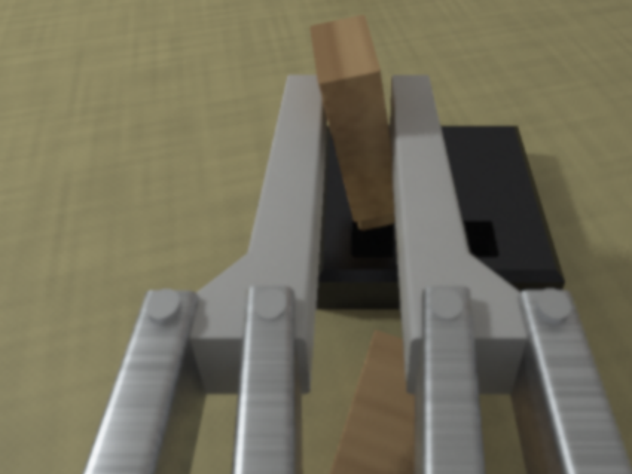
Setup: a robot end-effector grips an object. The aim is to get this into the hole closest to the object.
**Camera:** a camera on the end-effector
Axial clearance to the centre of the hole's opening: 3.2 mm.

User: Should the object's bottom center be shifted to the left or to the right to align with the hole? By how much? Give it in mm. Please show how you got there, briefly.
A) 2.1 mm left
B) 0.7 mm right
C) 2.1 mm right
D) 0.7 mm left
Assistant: Bottom at x=376, y=210, hole at x=372, y=238
Gap along the axis ≈ 3.2 mm
Pushed straight in, it lands at x=376, y=219
Its miss has a component of 2.9 px to the right
Scale that way ≈ 4.07 px/mm
Offset = 2.9 / 4.07 = 0.7 mm
=> D

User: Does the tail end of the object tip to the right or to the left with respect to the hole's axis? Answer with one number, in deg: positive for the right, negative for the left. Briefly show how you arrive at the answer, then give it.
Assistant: Bottom at x=376, y=210
50 mm back along its center line: x=343, y=48
If it were straight, that would be at x=380, y=47
The difference has a component of 37.5 px to the left
At about 5.01 px/mm, that's 37.5 / 5.01 = 7.5 mm
Its tail end leans asin(7.5 / 50) = 9° that way, so its bottom points to the right
=> -9

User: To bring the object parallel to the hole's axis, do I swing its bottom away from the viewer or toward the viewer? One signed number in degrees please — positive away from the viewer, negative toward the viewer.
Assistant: 0

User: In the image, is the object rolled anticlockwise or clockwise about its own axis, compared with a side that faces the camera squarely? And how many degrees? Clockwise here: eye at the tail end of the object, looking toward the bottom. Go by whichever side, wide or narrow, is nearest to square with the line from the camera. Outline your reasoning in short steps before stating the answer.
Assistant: Across its bottom, its midline runs from x=357, y=214 to x=395, y=206
Square to the camera, that would run from x=357, y=214 to x=395, y=206
So it's rolled about 0°
=> 0°

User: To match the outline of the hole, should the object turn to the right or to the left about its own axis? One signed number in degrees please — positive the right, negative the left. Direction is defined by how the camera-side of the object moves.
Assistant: -8

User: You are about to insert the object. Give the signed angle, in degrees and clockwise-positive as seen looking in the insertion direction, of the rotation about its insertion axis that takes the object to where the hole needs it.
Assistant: +8°

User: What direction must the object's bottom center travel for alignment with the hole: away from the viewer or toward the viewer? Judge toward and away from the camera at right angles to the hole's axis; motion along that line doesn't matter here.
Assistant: toward

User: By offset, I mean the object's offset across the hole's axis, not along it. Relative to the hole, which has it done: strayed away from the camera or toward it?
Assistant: away

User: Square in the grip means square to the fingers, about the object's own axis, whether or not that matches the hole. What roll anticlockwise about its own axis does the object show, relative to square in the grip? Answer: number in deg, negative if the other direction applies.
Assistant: 8

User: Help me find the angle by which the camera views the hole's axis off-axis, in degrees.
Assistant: 36°
